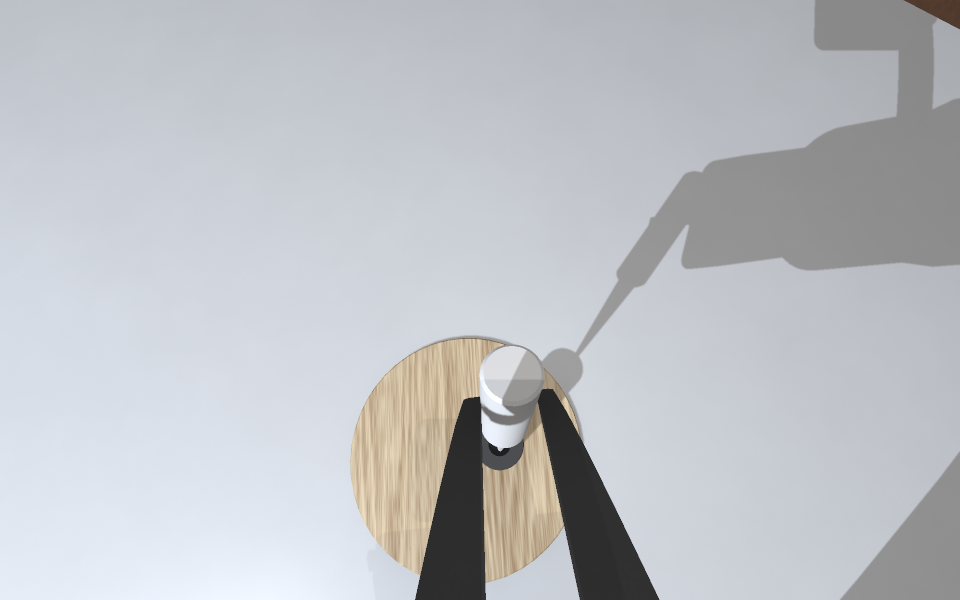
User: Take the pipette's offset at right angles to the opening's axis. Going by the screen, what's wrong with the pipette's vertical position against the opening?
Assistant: It's low
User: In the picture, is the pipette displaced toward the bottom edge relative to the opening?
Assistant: Yes
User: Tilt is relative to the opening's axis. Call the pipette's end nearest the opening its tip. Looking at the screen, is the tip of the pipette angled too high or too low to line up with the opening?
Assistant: Too low
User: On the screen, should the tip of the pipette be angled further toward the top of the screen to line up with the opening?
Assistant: Yes
